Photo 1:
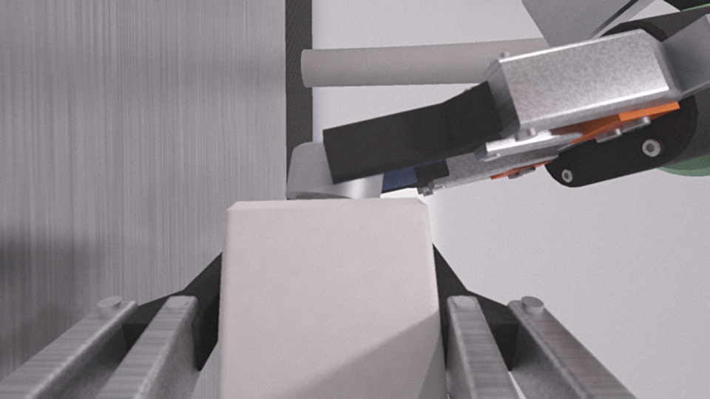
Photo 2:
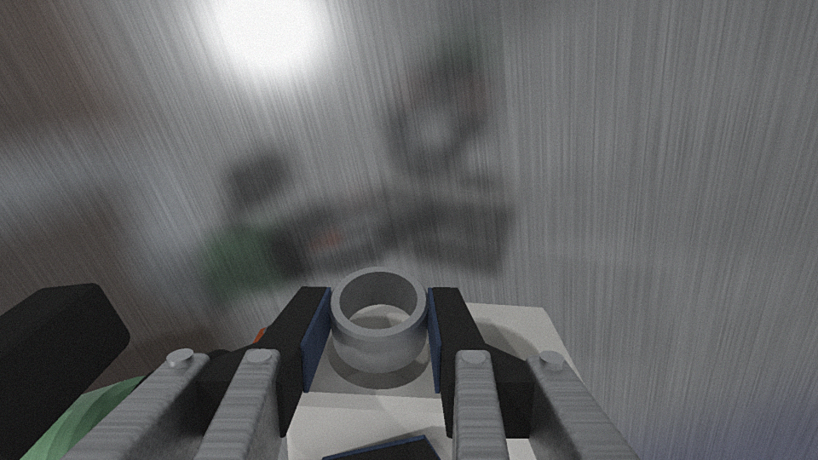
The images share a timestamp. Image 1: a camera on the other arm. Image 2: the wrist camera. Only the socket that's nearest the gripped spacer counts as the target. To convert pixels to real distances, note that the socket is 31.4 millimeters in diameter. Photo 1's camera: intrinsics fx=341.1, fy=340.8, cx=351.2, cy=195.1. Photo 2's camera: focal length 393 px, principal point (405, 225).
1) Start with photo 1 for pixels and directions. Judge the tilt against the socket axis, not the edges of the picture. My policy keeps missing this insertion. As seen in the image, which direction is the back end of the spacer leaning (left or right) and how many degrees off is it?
Right, 10.4 degrees

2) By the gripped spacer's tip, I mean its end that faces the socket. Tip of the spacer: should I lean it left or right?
Right.

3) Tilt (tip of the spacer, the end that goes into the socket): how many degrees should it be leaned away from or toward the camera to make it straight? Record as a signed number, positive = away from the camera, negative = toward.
-4.0°

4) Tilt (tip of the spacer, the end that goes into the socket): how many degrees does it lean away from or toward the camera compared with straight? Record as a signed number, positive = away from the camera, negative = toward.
4.0°

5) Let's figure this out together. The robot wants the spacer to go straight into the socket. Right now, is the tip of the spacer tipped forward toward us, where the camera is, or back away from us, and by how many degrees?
Back away from us, 4.0 degrees.

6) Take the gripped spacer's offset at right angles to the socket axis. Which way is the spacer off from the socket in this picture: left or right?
left

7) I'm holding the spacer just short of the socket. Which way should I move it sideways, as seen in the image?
Right.
